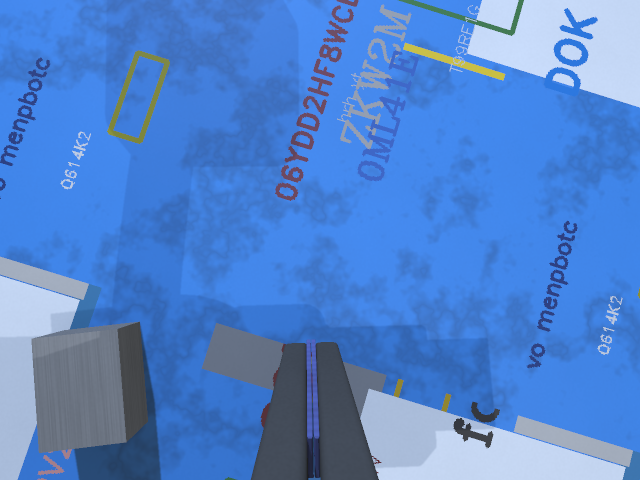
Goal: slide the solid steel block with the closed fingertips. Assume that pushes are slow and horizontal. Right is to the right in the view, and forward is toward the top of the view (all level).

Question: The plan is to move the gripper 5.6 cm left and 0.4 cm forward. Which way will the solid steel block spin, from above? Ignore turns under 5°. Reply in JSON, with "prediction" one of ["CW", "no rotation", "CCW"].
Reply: {"prediction": "CCW"}
